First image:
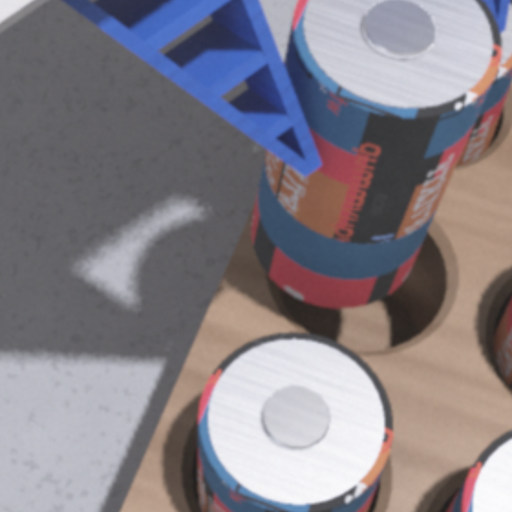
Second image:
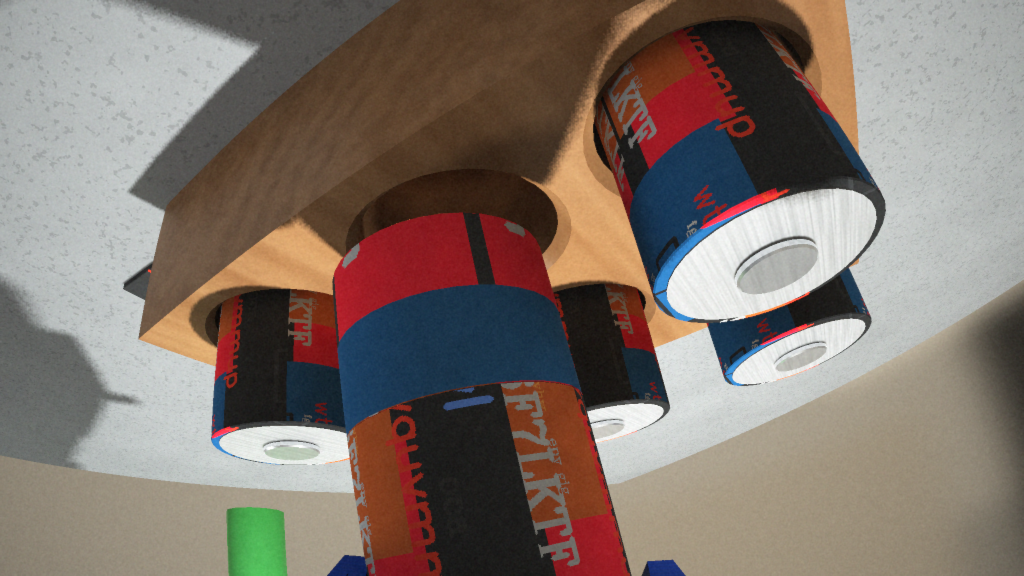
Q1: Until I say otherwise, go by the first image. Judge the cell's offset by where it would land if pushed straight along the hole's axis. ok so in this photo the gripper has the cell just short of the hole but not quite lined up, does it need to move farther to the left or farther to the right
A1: farther to the right

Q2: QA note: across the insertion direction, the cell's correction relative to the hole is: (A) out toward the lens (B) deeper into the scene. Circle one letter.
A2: A

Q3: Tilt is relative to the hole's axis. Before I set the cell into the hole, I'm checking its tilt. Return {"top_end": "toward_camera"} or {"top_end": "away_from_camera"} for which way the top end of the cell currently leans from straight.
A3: {"top_end": "away_from_camera"}

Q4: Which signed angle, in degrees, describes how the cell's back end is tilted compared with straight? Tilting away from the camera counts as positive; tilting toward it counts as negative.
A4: +2°

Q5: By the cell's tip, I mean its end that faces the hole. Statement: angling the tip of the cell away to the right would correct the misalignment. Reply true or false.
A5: true
